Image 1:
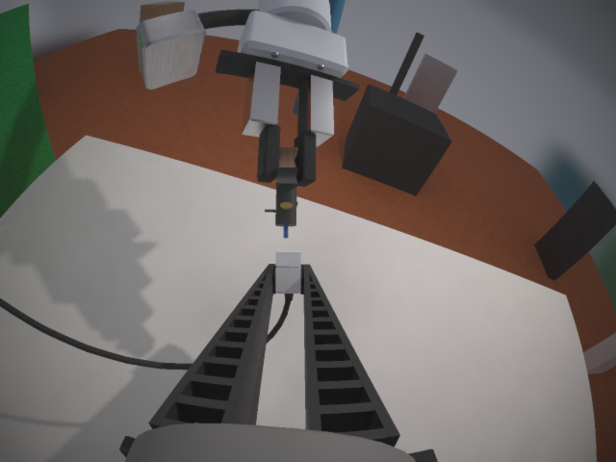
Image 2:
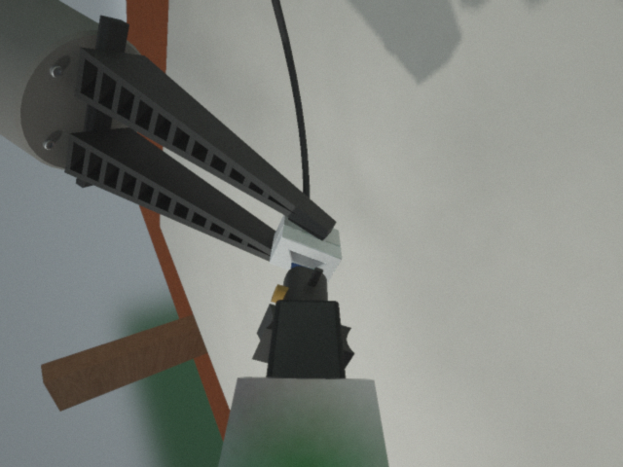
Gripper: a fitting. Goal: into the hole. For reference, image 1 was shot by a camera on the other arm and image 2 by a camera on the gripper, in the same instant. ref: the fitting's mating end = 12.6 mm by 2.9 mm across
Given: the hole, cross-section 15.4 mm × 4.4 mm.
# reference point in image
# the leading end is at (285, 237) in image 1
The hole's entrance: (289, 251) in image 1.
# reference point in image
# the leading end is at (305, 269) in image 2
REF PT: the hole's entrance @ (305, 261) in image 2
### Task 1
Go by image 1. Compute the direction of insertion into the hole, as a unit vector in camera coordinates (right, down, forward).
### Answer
[-0.01, 1.00, -0.09]
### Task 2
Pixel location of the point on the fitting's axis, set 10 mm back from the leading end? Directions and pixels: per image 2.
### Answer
(305, 286)
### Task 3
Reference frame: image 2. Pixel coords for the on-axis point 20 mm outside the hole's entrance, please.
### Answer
(304, 294)
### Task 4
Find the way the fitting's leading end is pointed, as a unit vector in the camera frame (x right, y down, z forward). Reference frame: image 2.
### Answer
[0.00, -0.48, 0.88]
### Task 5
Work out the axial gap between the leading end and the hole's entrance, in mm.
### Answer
8.5
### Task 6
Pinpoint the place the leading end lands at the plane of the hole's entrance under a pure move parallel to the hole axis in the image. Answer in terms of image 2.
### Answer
(306, 256)
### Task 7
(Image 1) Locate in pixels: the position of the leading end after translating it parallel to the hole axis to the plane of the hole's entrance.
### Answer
(285, 251)
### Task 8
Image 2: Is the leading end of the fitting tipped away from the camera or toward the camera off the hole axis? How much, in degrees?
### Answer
0°
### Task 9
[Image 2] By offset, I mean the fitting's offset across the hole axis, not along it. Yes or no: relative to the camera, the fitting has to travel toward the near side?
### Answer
No
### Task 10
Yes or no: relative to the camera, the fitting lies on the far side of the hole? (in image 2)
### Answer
No
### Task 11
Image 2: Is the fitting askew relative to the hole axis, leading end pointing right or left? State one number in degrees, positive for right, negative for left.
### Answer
0
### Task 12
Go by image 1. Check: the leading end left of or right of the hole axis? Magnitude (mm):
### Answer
2.1 mm left
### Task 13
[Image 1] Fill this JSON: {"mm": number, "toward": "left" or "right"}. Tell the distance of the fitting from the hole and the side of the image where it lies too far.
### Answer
{"mm": 2.1, "toward": "left"}
